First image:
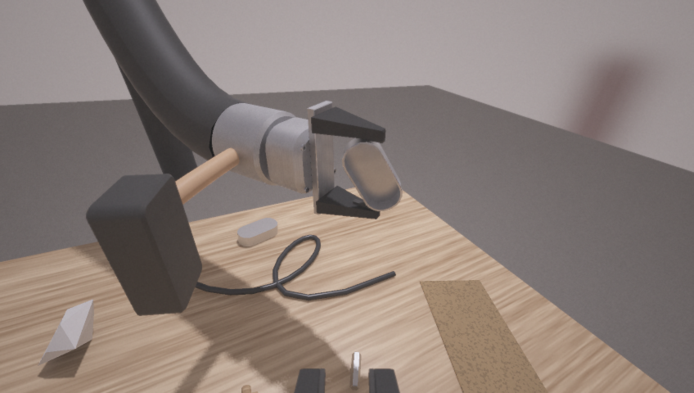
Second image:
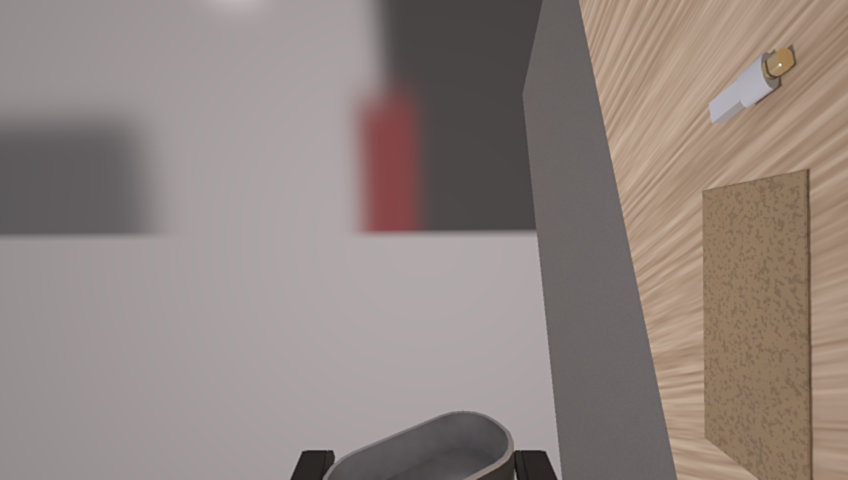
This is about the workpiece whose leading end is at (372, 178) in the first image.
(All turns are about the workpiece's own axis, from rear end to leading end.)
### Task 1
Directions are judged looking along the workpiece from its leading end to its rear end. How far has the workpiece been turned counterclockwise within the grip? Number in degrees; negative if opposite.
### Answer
30
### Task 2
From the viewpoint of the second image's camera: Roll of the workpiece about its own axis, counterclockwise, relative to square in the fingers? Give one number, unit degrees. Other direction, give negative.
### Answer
30
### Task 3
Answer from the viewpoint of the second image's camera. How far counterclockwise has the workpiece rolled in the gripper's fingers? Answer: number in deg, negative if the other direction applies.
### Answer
30
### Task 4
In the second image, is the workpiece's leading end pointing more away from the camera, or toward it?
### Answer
toward
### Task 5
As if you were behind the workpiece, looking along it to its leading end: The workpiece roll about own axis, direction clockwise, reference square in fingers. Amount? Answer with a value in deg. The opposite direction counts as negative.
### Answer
30
